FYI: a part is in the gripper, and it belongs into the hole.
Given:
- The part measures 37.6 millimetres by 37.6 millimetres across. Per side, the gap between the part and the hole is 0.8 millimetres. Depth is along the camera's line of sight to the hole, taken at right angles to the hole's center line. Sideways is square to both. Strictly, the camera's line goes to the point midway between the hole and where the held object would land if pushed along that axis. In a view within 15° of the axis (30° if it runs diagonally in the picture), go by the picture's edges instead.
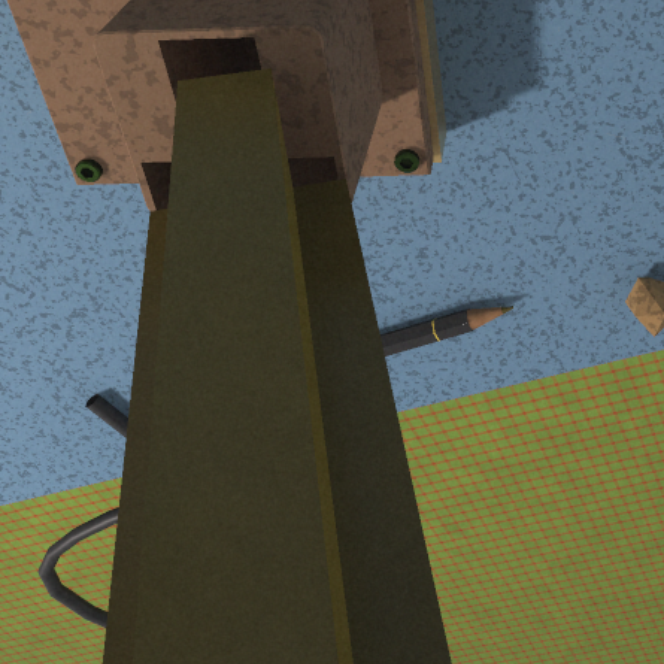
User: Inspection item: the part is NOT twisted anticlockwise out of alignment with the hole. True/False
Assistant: True

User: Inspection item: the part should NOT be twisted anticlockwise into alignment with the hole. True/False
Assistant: False

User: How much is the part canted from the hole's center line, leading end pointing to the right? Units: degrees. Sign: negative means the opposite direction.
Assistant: -14

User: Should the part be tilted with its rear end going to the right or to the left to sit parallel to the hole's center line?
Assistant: left

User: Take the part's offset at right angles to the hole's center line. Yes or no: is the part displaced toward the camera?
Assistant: No

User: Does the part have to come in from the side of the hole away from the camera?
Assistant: Yes

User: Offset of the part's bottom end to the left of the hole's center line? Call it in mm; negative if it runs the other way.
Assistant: -5.1

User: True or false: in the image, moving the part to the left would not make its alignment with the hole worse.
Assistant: True

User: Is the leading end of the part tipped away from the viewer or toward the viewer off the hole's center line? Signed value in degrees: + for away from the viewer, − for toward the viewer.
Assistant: 10

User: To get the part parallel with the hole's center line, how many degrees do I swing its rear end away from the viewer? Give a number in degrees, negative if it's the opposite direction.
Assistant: 10

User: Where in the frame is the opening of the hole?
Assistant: (229, 128)

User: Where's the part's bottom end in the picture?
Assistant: (243, 160)

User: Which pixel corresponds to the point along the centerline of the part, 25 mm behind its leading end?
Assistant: (246, 236)

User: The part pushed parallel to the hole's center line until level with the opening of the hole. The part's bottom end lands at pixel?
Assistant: (251, 144)

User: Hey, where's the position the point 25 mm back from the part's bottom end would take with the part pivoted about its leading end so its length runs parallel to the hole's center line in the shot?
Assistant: (202, 241)
